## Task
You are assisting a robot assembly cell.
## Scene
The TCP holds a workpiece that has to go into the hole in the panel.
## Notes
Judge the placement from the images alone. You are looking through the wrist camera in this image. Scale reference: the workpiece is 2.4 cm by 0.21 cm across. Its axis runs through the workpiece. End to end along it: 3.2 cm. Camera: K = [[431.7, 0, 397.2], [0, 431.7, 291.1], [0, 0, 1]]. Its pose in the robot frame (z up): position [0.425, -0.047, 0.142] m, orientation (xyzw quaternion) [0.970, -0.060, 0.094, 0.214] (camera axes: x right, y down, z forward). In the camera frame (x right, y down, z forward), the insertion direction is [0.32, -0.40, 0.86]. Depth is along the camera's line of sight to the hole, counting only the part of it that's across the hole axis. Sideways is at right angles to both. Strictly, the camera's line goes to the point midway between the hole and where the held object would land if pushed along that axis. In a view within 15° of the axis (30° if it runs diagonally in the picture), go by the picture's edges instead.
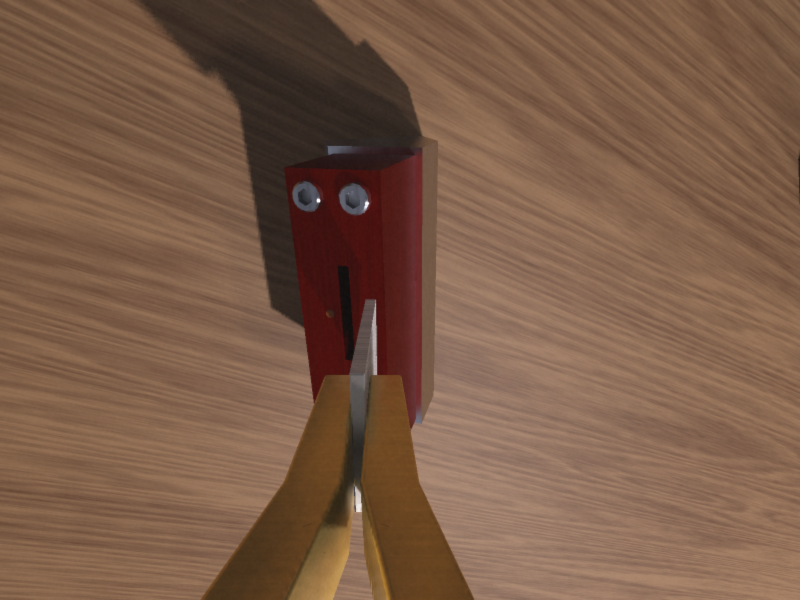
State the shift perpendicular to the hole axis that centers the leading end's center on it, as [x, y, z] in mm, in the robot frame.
[-6.9, 5.0, -4.3]

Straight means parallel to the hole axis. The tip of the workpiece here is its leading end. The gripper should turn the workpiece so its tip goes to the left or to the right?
So the tip goes to the right.

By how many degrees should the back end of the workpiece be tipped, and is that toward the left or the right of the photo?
11°, toward the left.

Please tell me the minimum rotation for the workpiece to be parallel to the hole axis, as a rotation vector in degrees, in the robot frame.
[5, -19, 4]

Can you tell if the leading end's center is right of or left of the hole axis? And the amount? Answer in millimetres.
9.4 mm right

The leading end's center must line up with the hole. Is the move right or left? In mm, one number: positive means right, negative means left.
-9.4

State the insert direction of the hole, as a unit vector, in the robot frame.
[0.51, -0.03, -0.86]

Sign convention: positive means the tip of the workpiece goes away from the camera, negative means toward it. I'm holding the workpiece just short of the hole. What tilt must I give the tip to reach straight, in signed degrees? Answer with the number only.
-17

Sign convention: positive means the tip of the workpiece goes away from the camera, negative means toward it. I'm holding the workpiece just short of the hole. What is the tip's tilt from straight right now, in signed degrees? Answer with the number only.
17

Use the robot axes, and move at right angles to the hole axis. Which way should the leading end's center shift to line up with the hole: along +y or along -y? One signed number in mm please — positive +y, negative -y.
5.0
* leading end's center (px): (371, 351)
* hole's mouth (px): (346, 315)
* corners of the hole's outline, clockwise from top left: (337, 265), (348, 266), (355, 361), (345, 359)
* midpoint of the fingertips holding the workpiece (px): (364, 411)
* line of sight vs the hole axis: 38°
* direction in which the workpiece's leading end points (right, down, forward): [0.00, -0.30, 0.95]
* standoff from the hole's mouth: 5.9 mm
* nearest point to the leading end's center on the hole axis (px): (335, 327)
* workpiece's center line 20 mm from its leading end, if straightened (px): (329, 410)
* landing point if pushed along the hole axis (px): (381, 338)
